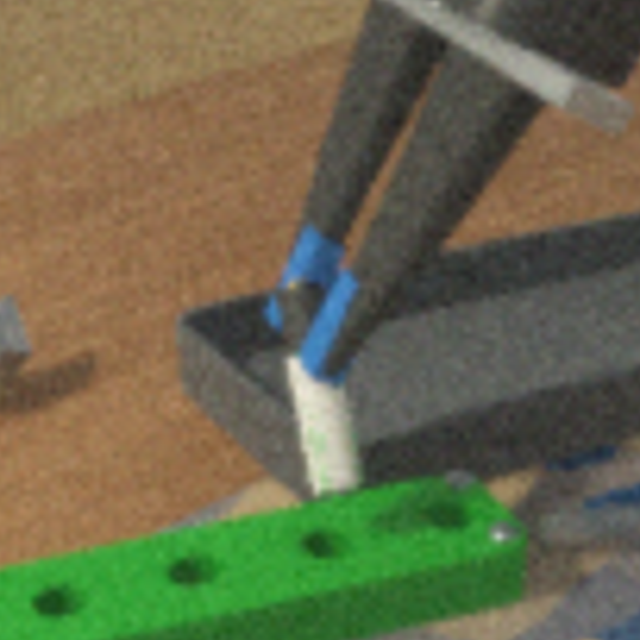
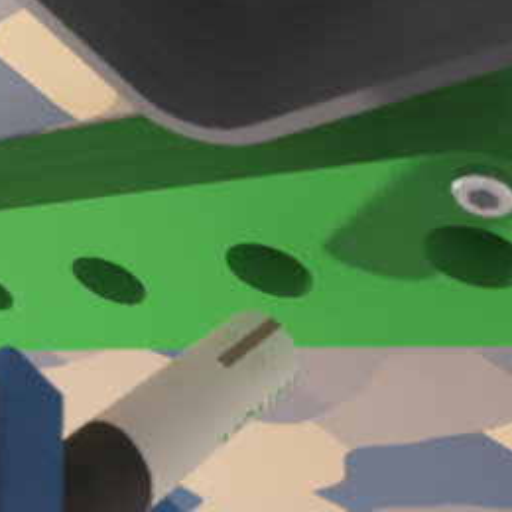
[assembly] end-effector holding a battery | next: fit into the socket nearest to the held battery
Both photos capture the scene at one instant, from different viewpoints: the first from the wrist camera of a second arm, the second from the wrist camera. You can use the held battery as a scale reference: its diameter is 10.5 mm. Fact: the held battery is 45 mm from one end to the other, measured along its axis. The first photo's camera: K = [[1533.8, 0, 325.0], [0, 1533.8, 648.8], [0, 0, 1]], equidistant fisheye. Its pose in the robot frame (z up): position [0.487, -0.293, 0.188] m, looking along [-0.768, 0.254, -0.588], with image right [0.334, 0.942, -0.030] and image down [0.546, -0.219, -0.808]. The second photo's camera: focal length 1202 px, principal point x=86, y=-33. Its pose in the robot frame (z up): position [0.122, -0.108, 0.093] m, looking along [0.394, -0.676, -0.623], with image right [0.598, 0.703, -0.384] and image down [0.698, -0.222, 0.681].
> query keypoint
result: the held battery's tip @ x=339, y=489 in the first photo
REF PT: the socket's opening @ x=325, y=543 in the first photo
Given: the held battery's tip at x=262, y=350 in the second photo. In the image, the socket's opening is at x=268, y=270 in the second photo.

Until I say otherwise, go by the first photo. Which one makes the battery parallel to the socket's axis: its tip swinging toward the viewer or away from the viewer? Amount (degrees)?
Away, 32°
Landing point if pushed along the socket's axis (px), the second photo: x=290, y=266
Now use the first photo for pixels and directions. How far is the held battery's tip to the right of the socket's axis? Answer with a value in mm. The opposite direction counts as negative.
3
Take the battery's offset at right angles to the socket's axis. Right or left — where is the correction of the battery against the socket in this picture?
Left
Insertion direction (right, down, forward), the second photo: [0.38, -0.68, 0.62]
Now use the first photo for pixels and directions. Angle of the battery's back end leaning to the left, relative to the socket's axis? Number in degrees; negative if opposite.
9
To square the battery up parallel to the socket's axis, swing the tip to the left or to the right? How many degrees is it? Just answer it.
Left, 9°
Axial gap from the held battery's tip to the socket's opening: 12 mm
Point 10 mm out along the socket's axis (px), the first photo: x=323, y=502
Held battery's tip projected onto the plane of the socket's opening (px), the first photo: x=340, y=538
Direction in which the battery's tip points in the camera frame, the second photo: [0.64, -0.18, 0.75]
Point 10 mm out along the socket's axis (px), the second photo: x=245, y=338
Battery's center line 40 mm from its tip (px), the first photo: x=302, y=304
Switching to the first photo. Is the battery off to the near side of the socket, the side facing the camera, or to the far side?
far
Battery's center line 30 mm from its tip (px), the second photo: x=106, y=474
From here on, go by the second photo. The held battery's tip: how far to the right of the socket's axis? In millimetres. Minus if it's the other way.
2
